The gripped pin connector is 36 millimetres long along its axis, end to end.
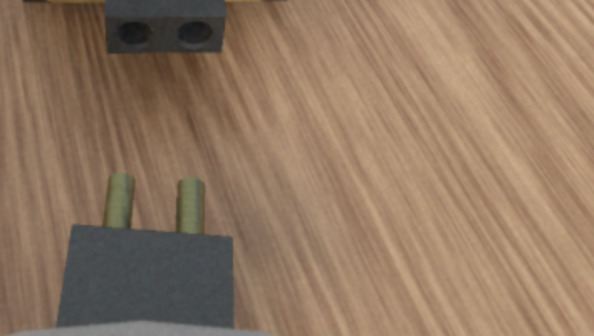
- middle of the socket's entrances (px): (164,35)
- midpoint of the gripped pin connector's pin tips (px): (156,182)
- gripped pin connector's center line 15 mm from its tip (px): (150,266)
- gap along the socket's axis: 31.0 mm
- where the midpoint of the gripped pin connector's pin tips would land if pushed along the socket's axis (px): (153,46)
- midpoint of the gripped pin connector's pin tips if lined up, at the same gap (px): (169,172)
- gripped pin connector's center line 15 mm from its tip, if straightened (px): (158,266)
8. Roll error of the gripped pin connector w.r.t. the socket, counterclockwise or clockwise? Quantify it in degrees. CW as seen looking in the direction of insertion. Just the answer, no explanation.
0°
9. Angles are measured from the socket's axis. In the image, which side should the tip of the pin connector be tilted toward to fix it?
Left
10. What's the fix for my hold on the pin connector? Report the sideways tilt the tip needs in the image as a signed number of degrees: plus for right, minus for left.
-5°
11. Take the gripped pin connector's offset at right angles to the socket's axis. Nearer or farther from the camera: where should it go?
nearer
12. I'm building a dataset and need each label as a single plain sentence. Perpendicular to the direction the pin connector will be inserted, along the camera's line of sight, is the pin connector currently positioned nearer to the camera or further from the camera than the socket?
It is positioned further from the camera.
